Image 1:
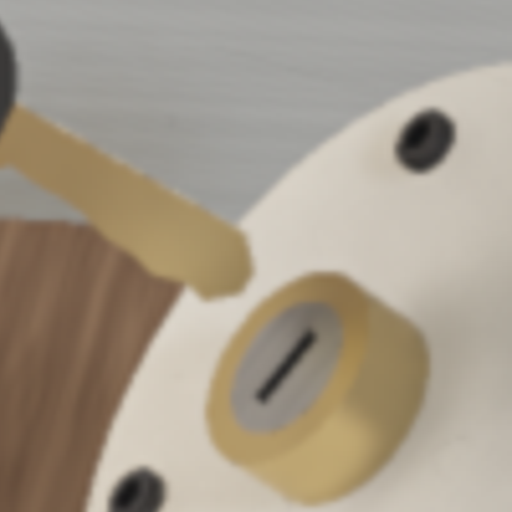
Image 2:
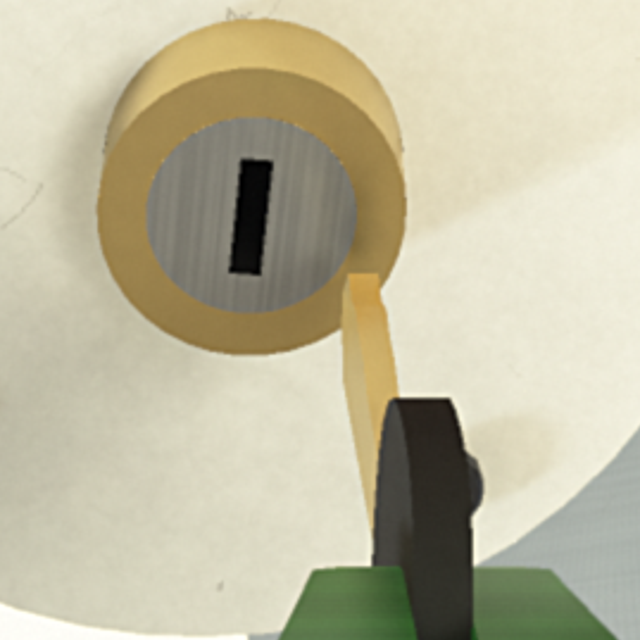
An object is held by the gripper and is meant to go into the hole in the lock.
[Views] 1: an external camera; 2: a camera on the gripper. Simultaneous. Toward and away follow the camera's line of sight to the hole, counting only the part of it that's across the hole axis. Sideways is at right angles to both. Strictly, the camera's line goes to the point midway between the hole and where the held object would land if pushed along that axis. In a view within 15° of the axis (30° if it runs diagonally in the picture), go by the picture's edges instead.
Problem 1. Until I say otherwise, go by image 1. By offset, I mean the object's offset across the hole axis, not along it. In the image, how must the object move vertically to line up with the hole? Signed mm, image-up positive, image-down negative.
-4.4 mm
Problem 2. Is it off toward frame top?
Yes
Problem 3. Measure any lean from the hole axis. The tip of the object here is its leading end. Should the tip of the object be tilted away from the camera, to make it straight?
Yes
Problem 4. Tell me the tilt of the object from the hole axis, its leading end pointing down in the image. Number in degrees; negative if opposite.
-5
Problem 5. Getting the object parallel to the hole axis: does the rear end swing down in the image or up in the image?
Up
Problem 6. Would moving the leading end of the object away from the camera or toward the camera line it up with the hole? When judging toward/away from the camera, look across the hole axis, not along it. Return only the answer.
Toward
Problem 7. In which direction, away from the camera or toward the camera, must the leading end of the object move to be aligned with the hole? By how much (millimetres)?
Toward, 6.9 mm
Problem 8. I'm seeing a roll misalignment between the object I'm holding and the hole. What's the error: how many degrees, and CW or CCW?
4° CCW
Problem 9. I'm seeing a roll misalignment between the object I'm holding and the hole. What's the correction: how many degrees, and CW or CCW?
4° CW
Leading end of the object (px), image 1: (244, 280)
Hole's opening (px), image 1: (286, 366)
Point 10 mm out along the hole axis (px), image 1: (212, 315)
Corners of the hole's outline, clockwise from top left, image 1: (309, 327), (319, 337), (263, 406), (254, 396)
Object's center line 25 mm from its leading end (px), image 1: (35, 163)
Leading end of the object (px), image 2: (356, 308)
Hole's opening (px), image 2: (250, 217)
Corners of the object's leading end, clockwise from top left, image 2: (343, 290), (372, 290), (370, 325), (341, 325)
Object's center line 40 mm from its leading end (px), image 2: (417, 597)
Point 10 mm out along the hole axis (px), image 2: (248, 286)
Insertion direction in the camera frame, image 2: [0.07, -0.62, 0.78]
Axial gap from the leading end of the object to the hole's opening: 4.6 mm
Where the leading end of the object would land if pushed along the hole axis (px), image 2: (355, 276)
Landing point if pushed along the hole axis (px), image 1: (278, 304)
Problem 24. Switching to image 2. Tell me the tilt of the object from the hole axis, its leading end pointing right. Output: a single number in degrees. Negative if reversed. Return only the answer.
-3
